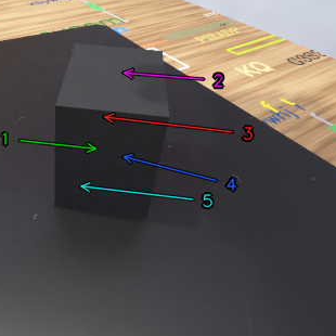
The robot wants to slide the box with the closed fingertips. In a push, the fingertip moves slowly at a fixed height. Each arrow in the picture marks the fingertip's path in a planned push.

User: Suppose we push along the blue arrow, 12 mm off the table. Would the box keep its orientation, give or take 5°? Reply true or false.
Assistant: true
